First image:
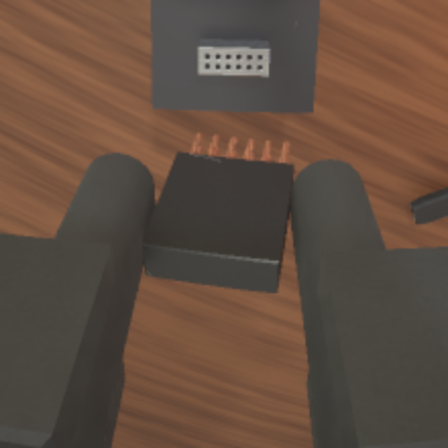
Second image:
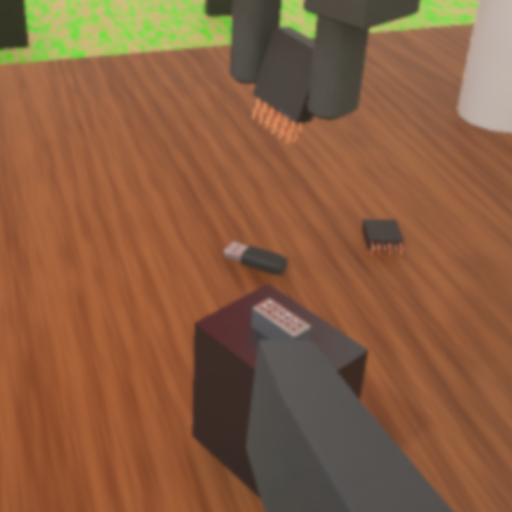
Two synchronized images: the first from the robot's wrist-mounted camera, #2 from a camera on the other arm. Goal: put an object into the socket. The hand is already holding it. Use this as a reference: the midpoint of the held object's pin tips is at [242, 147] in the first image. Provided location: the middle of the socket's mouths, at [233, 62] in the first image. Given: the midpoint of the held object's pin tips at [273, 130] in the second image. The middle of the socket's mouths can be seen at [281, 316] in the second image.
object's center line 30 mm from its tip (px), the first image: [213, 254]
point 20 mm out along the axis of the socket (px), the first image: [232, 82]
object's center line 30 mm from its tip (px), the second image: [302, 50]
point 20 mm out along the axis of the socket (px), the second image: [285, 276]
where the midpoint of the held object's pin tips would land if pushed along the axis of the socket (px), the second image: [259, 322]
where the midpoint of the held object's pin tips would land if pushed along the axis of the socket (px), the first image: [242, 32]

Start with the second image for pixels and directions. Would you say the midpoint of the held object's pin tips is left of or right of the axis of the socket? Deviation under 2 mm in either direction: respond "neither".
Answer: left

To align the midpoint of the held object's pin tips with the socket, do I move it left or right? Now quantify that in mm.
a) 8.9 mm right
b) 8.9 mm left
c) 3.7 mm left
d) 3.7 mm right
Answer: a

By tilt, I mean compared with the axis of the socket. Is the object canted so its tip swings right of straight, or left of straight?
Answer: Left

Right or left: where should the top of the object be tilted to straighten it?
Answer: left

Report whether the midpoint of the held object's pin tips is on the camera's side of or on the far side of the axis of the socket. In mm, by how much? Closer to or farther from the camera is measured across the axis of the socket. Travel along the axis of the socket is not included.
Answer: camera's side, 5.8 mm

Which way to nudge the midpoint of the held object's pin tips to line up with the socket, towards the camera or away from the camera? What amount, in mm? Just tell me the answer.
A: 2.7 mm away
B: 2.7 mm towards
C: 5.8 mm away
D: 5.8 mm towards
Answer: C

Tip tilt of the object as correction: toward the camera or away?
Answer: As correction, the tip should be tilted 3° away from the camera.

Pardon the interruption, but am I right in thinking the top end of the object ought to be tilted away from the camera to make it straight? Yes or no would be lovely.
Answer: No

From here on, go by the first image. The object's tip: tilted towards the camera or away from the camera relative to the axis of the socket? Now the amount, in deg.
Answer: towards, 12 degrees

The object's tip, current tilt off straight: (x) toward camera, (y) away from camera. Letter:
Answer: x

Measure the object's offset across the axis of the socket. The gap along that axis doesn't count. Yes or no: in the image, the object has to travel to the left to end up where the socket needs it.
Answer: Yes

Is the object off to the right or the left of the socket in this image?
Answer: The right
